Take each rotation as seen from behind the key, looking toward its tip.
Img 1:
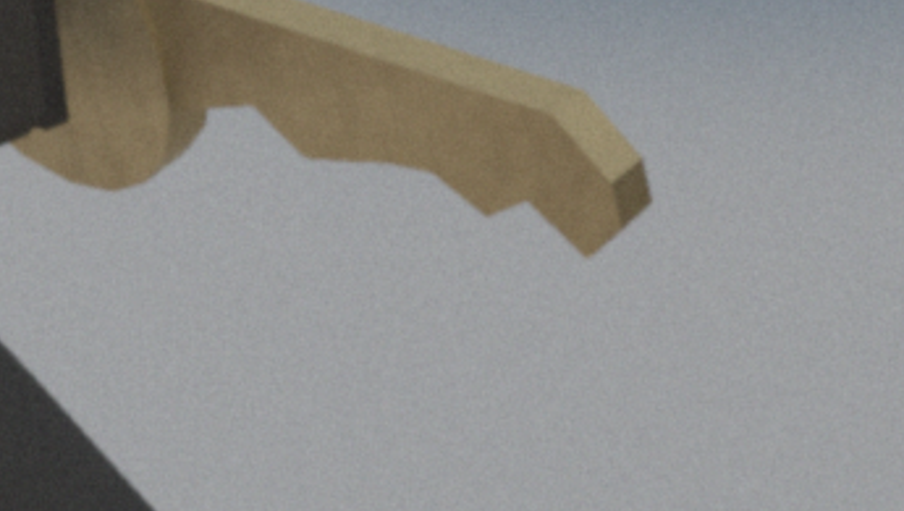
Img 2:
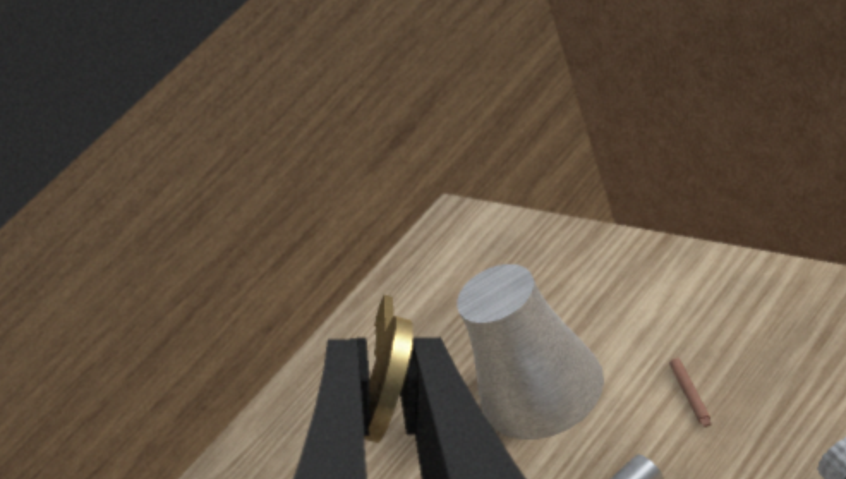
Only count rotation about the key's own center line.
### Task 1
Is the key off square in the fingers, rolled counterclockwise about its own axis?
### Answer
no
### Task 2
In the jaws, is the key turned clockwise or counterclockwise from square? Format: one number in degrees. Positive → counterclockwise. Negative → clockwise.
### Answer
-17
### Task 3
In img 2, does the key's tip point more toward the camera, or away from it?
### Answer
away
